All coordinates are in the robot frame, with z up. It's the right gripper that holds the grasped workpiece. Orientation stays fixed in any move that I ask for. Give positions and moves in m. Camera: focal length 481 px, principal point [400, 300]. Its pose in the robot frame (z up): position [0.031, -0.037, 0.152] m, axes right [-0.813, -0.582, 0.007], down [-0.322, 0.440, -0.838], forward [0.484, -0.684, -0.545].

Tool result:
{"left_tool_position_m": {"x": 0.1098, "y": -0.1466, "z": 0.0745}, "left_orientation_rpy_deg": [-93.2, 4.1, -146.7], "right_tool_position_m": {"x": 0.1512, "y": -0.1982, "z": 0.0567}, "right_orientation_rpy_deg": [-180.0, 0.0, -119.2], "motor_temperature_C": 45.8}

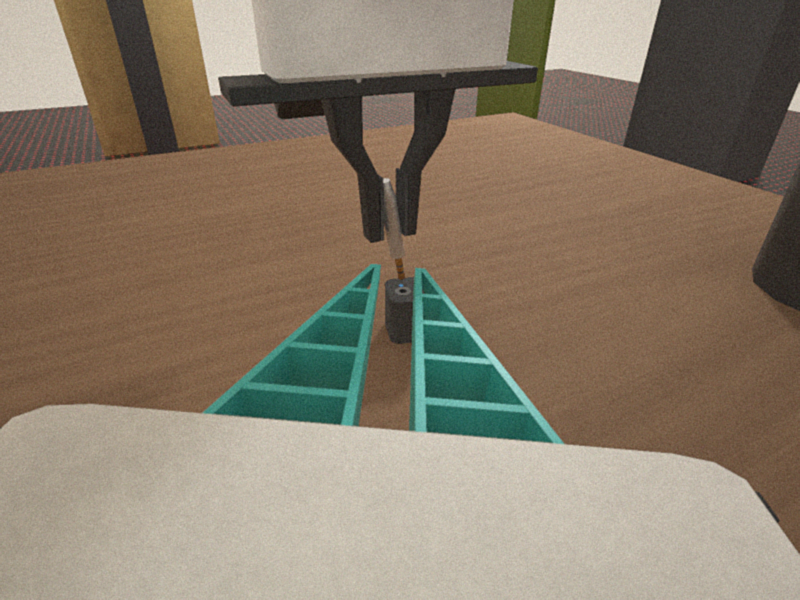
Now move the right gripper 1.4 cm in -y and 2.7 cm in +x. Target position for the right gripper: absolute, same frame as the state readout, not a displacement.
{"x": 0.1782, "y": -0.2122, "z": 0.0567}
